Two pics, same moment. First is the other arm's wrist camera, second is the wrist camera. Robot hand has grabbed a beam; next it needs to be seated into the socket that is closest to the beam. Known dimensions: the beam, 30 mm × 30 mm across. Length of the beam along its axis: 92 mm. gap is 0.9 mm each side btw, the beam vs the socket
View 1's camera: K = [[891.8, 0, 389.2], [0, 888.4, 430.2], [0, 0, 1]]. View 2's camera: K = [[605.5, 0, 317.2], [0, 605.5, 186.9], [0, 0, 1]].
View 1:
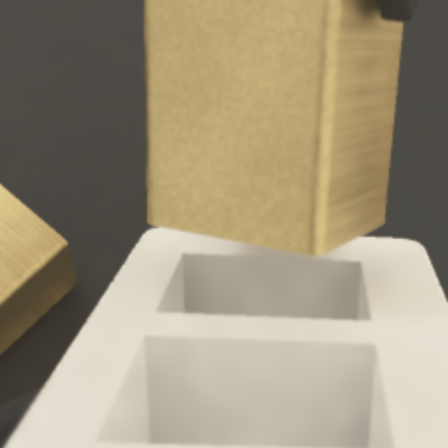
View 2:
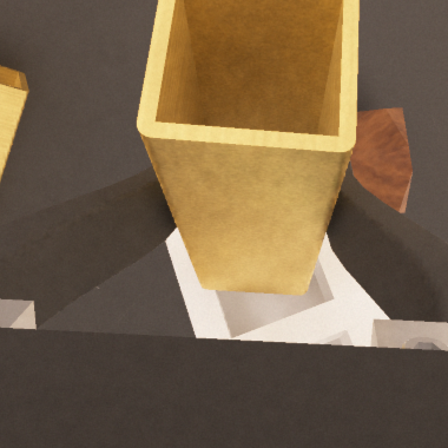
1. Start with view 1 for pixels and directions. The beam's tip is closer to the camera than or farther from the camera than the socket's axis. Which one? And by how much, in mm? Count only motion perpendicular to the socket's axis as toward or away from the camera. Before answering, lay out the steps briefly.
View 1: tip at [272, 223], socket at [269, 284]
View 2: tip at [257, 240], socket at [265, 267]
Let g be the gap along the axis, d the offset away from view 1's camera, and s the offset to the right in view 1
s ≈ 0.4 mm
In view 1 it looks 10.0 mm out along the axis: 0.95 g + 0.3 d = 10.0
In view 2 it looks 7.8 mm out along the axis: 0.22 g + 0.92 d + 0.32 s = 7.8
Solving: g = 8.5 mm, d = 6.3 mm
So: Farther, 6.3 mm
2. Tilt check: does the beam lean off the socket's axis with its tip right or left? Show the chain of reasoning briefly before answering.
Tip at [272, 223]
30 mm back along its center line: [280, 25]
If it were straight, that would be at [274, 25]
The difference has a component of 5.8 px right
At about 6.7 px/mm, that's 5.8 / 6.7 = 0.9 mm
Its tail end leans asin(0.9 / 30) = 2° that way, so its tip points left
So: Left
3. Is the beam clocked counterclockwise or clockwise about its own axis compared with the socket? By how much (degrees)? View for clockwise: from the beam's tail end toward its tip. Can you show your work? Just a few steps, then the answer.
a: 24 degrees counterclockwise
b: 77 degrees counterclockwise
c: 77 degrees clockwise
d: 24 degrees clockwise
Across its tip, its midline runs from [192, 208] to [356, 238]
Matched to the socket, that would run from [179, 215] to [362, 230]
So it's rolled about 24° clockwise
So: d
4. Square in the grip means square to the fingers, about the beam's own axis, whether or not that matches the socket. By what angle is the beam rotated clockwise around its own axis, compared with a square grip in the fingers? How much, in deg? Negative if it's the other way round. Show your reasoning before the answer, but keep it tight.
Across its tip, its midline runs from [192, 208] to [356, 238]
Square in the fingers, that would run from [192, 208] to [356, 238]
So it's rolled about 0°
So: 0
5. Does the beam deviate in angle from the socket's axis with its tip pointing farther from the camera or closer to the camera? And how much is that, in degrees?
Closer, 1 degree
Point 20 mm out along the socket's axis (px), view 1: [270, 158]
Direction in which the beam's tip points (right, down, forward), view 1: [-0.10, 0.90, 0.42]
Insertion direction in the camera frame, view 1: [-0.07, 0.89, 0.45]
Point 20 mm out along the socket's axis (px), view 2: [264, 250]
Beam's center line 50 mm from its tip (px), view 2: [256, 169]
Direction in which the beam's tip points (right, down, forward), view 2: [-0.09, 0.38, 0.92]
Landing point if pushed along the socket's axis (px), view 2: [258, 248]
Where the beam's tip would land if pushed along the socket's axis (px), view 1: [271, 272]
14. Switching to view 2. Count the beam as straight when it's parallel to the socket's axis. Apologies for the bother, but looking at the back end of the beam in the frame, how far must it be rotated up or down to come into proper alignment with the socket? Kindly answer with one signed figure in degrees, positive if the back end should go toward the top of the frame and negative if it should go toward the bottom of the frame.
-2°
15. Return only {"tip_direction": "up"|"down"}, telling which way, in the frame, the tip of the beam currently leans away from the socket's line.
{"tip_direction": "down"}
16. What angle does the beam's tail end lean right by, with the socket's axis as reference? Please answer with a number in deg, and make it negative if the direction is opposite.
1
